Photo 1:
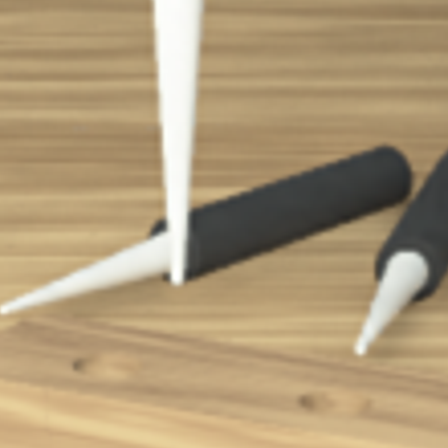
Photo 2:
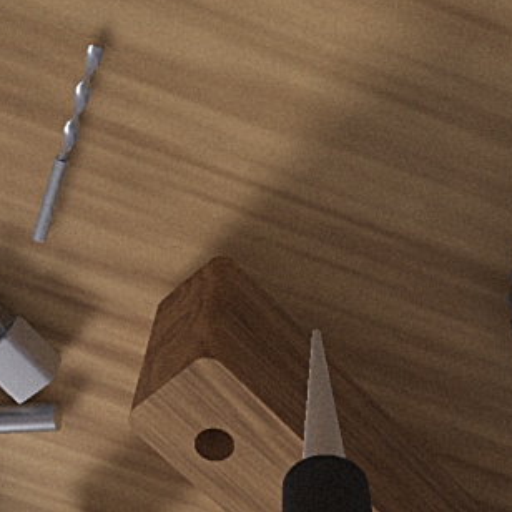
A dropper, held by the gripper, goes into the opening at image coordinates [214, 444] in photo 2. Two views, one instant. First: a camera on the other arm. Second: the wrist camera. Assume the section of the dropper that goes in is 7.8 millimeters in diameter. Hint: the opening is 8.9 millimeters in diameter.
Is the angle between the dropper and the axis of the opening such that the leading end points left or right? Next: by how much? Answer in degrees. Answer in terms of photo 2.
0.0°

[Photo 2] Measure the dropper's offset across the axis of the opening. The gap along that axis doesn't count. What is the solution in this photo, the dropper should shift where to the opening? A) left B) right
A

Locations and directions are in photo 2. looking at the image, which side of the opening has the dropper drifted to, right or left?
right

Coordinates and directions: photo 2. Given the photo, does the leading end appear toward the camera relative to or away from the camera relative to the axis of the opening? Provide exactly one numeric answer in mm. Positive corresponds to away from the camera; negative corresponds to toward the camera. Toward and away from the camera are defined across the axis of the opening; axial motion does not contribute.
-29

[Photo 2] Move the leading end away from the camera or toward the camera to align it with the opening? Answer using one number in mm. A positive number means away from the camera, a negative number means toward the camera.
29
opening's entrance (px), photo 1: [108, 365]
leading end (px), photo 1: [177, 281]
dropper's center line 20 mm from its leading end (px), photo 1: [178, 138]
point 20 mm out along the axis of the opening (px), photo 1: [107, 210]
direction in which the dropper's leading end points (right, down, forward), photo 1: [-0.01, 0.95, 0.32]
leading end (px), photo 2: [316, 332]
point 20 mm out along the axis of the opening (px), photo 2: [207, 505]
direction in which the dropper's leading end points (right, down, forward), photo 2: [0.10, -0.45, 0.89]
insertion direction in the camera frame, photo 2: [0.10, -0.45, 0.89]
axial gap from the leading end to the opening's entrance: 0 mm
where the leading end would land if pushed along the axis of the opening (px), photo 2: [316, 332]
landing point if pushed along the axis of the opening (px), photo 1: [177, 282]
